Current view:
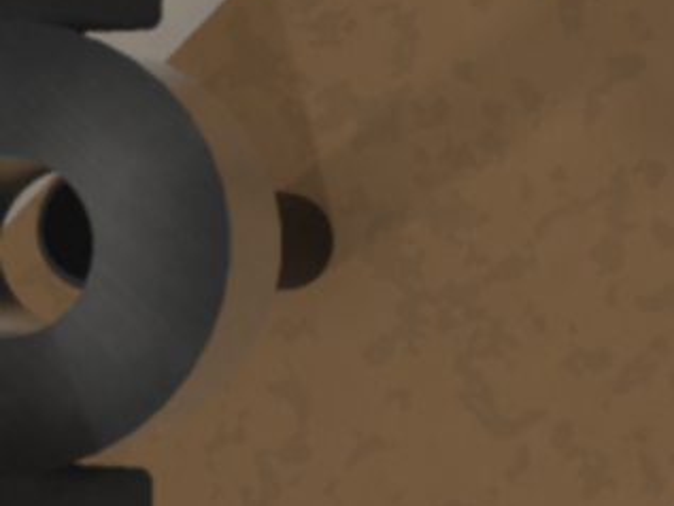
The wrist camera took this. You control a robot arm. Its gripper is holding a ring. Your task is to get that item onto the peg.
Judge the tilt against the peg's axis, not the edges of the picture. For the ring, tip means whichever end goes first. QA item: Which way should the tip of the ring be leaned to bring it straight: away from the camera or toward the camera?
The tip should be leaned 4° toward the camera.

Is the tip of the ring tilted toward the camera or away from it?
away

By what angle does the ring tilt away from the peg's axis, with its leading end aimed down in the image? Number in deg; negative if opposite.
-1

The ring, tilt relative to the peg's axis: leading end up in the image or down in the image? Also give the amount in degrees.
up, 1°

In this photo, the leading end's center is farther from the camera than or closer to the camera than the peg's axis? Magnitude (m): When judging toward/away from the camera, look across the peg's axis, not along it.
0.000 m

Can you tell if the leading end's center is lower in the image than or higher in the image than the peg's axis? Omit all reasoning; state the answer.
lower

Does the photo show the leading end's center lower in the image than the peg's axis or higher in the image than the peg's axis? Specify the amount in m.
lower, 0.002 m
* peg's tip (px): x=95, y=225
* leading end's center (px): x=80, y=247
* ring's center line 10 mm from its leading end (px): x=17, y=246
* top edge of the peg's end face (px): x=100, y=170
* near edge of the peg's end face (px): x=149, y=229
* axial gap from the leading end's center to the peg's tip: 0.001 m
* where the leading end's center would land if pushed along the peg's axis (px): x=88, y=247
